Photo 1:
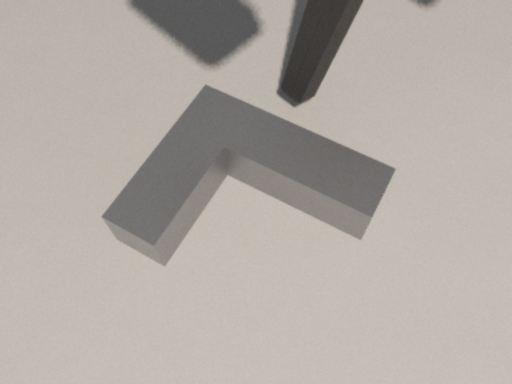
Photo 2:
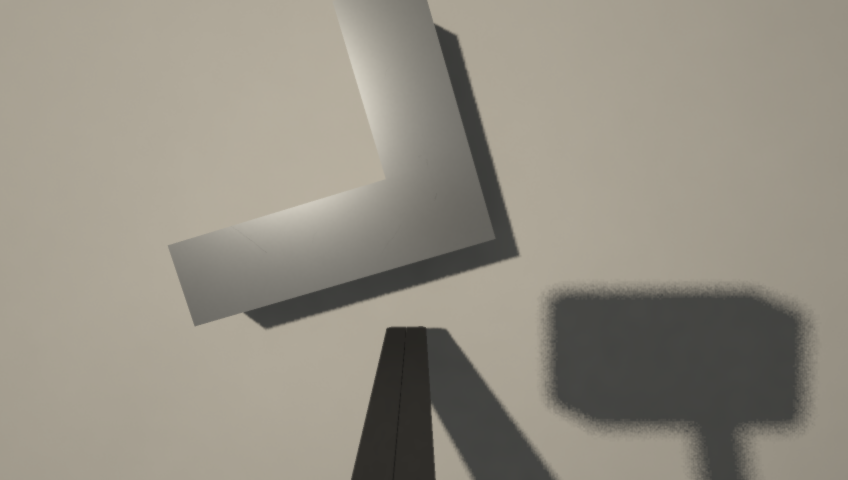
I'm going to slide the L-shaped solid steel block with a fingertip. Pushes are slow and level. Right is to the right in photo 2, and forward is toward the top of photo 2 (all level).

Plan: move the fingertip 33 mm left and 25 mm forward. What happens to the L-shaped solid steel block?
It slides, and turns clockwise by about 15° (seen from above).
